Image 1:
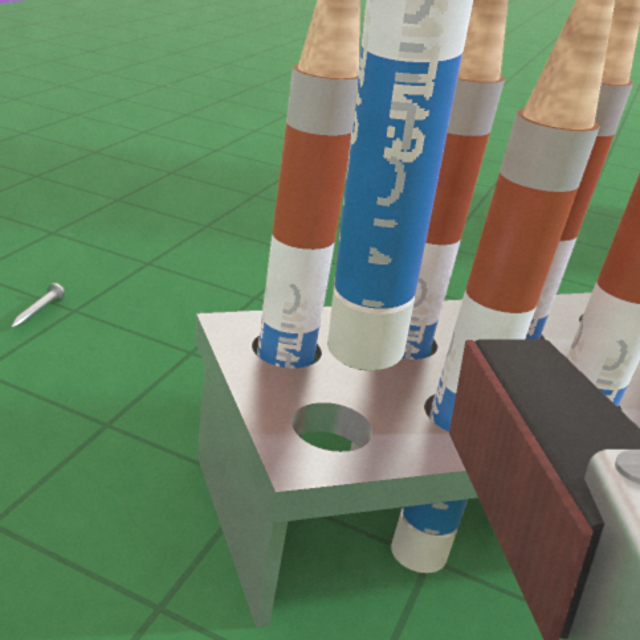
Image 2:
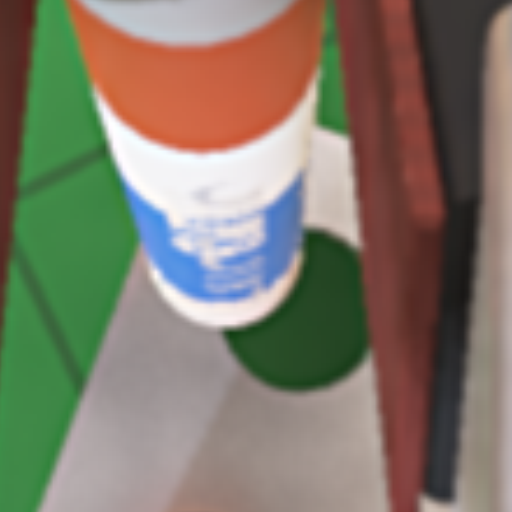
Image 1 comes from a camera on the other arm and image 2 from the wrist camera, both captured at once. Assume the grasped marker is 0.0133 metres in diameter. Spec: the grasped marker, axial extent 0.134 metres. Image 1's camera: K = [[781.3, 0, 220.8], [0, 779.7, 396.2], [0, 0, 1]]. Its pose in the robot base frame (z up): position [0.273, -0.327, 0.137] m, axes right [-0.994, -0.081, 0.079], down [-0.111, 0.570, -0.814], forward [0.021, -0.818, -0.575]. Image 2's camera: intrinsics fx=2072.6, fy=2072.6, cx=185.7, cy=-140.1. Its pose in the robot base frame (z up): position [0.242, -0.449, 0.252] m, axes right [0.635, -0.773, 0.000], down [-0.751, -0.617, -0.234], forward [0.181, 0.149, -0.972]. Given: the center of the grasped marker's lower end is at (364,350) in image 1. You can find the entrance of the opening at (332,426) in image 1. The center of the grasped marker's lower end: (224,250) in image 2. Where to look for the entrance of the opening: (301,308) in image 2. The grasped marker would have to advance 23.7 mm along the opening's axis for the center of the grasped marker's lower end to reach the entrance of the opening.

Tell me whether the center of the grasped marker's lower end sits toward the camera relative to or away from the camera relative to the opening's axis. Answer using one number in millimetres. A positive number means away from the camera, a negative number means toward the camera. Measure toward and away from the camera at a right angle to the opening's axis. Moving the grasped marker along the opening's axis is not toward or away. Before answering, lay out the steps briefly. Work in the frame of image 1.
Leading end at (364,350), opening at (332,426)
Gap along the axis ≈ 23.7 mm
Pushed straight in, it lands at (342,455)
Its miss has a component of 26.1 px toward the camera
Scale that way ≈ 3.04 px/mm
Offset = 26.1 / 3.04 = 8.6 mm
Final answer: -8.6
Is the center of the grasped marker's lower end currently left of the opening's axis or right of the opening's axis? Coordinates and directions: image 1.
Right
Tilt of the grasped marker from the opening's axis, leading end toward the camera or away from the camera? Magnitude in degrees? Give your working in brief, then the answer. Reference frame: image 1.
If it were straight, the grasped marker would be seen about 60° from end-on
It's seen about 53° from end-on
Its back end leans 60 - 53 = 7° toward the camera, so its leading end points away from the camera
Final answer: Away, 7°
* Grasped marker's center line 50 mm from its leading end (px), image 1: (410,53)
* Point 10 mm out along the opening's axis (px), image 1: (340,385)
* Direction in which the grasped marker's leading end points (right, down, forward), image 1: [0.00, 0.76, 0.65]
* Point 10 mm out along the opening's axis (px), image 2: (307,305)
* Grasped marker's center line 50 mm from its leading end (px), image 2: (211,122)
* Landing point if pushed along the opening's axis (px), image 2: (220,262)
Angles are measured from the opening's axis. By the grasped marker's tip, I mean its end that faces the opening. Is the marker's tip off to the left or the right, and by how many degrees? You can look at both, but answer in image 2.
The right, 2°
